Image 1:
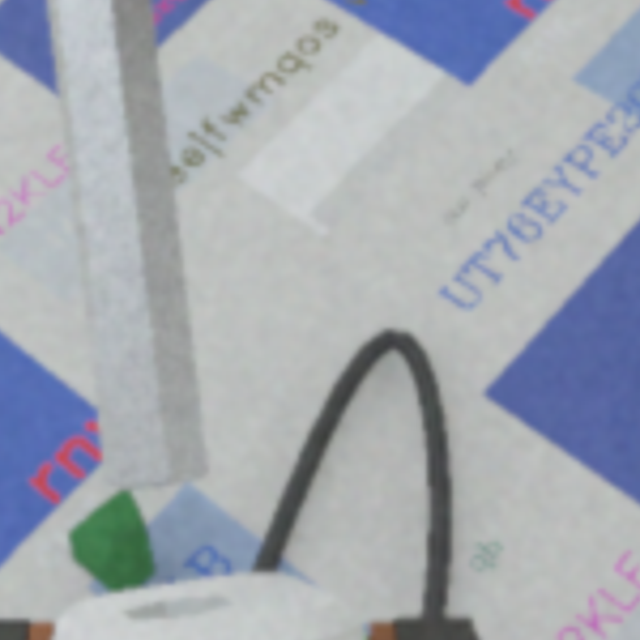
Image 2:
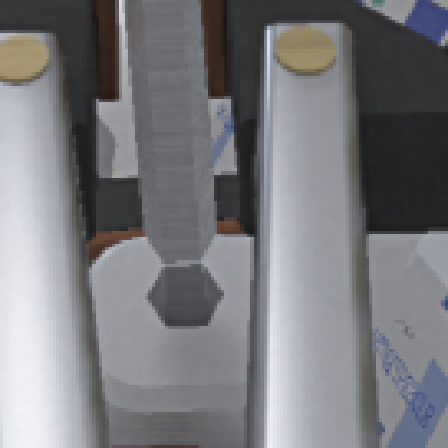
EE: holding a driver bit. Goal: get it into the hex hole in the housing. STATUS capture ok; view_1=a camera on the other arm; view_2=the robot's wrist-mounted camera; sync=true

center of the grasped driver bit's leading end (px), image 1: (157,483)
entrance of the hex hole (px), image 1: (177,607)
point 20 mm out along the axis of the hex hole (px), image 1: (143,333)
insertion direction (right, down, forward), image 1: [0.12, 0.99, -0.04]
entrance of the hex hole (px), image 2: (185,295)
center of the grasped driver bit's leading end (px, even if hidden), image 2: (180,237)
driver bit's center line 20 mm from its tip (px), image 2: (171,105)
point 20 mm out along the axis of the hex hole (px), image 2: (176,169)
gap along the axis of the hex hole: 9.1 mm
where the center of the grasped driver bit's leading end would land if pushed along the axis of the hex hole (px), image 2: (184,292)
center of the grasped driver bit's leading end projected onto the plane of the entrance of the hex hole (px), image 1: (173,608)
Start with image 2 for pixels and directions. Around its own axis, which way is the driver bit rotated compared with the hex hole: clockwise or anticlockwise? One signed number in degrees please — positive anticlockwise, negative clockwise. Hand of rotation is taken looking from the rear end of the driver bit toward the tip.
0.0
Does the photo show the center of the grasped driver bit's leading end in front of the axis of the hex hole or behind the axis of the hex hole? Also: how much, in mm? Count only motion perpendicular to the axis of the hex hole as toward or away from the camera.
0.3 mm behind
